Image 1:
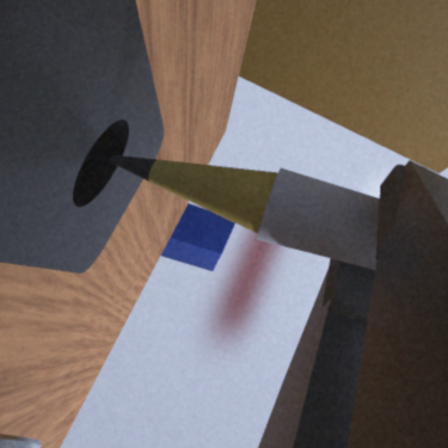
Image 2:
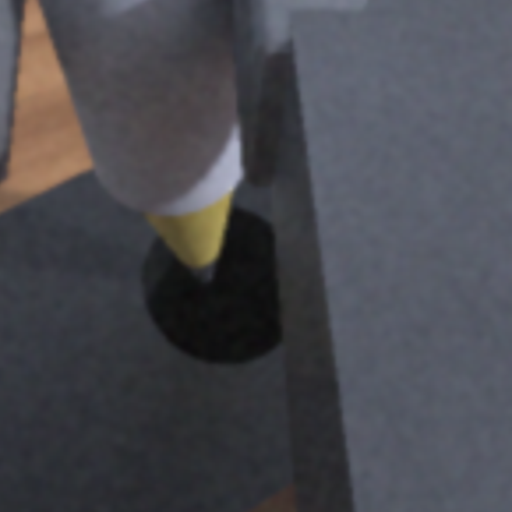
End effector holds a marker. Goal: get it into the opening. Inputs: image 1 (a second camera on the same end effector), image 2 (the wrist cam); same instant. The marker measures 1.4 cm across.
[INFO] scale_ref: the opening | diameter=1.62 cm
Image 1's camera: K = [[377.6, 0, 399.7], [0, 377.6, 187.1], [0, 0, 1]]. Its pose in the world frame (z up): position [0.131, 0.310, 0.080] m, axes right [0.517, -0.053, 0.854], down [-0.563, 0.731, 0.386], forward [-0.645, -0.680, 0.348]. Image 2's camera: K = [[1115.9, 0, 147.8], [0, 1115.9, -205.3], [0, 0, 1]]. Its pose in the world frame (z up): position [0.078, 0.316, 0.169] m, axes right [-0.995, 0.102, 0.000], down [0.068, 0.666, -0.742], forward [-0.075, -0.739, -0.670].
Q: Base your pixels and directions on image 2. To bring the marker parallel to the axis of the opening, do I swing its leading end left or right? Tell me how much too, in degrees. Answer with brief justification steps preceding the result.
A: Leading end at (204, 275)
30 mm back along its center line: (165, 111)
If it were straight, that would be at (217, 108)
The difference has a component of 50.6 px left
At about 12.27 px/mm, that's 50.6 / 12.27 = 4.1 mm
Its tail end leans asin(4.1 / 30) = 8° that way, so its leading end points right
So: Left, 8°

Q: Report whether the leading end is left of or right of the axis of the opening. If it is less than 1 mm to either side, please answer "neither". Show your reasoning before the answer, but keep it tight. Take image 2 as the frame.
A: Leading end at (204, 275), opening at (222, 280)
Gap along the axis ≈ 1.3 mm
Pushed straight in, it lands at (204, 281)
Its miss has a component of 18.2 px left
Scale that way ≈ 10.01 px/mm
Offset = 18.2 / 10.01 = 1.8 mm
So: Left

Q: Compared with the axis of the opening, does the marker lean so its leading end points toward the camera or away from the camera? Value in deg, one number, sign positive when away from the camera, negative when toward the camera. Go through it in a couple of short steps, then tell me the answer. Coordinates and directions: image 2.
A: Leading end at (204, 275)
30 mm back along its center line: (165, 111)
If it were straight, that would be at (217, 108)
The difference has a component of 6.9 px toward the camera
At about 10.75 px/mm, that's 6.9 / 10.75 = 0.6 mm
Its tail end leans asin(0.6 / 30) = 1° that way, so its leading end points away from the camera
So: 1
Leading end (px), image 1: (112, 158)
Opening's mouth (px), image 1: (103, 162)
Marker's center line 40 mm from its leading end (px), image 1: (340, 223)
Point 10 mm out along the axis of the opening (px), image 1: (166, 185)
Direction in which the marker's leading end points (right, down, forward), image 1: [-0.92, -0.30, -0.26]
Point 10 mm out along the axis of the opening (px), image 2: (227, 232)
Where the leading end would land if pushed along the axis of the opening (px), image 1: (103, 155)

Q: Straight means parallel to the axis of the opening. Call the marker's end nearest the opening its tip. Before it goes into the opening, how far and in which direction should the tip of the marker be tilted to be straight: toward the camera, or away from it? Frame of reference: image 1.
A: 6° toward the camera

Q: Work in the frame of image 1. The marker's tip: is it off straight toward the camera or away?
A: Away, by 6°.

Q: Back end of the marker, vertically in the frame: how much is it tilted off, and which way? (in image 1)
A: 5°, up

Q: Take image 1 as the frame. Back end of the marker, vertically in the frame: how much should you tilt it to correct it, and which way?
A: 5°, down
